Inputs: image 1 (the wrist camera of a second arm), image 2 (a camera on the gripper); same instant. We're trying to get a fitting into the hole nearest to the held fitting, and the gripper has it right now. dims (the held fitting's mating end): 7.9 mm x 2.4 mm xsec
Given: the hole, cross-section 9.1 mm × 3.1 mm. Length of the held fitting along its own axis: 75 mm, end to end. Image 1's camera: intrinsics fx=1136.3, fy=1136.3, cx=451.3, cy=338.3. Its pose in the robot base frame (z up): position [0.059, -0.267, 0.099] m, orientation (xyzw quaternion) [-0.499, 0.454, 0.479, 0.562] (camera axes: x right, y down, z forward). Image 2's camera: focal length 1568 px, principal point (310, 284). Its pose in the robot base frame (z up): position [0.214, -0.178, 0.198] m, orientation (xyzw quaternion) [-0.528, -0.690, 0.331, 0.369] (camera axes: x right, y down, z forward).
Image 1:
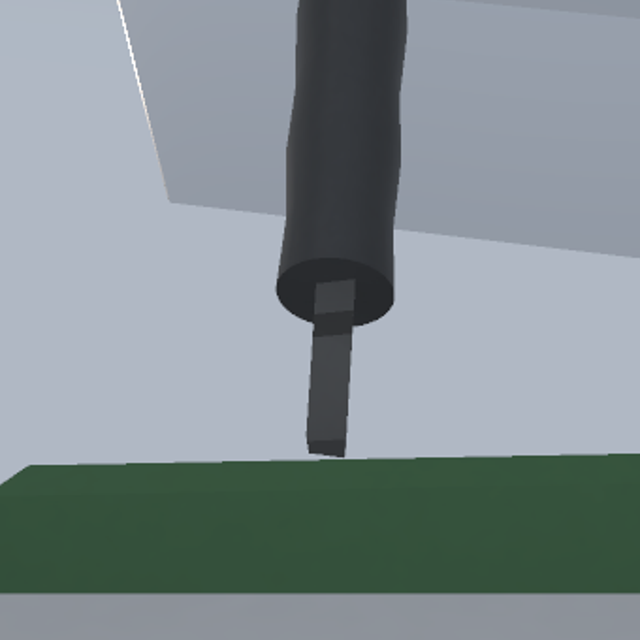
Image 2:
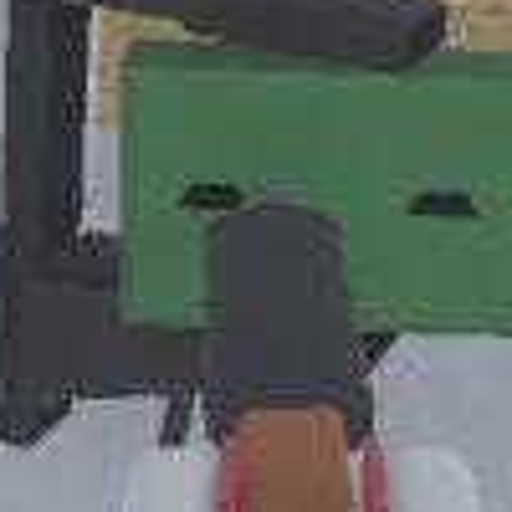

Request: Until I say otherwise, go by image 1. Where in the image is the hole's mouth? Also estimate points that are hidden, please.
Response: (324, 475)
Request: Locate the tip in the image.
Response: (326, 448)
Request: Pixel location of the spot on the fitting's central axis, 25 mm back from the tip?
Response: (348, 83)
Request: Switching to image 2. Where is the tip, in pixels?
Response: (269, 203)
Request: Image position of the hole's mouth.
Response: (214, 196)
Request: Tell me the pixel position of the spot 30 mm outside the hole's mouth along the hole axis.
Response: (197, 290)
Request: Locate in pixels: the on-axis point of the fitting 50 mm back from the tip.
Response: (289, 416)
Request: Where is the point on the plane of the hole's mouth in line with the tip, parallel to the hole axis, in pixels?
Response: (269, 197)
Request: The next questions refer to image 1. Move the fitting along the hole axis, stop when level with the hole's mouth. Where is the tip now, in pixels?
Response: (326, 483)
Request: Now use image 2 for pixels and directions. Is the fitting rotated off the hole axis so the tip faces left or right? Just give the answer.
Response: Left
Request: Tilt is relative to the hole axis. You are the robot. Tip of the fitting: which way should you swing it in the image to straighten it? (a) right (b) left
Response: a
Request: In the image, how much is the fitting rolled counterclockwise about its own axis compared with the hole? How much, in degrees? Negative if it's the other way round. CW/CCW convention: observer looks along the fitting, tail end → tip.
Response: 2.0
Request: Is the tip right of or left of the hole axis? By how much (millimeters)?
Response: Right, 6.5 mm
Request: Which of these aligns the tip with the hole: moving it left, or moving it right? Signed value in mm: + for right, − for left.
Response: -6.5
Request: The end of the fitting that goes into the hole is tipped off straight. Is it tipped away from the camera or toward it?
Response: toward
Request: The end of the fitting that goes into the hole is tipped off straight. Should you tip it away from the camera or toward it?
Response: away
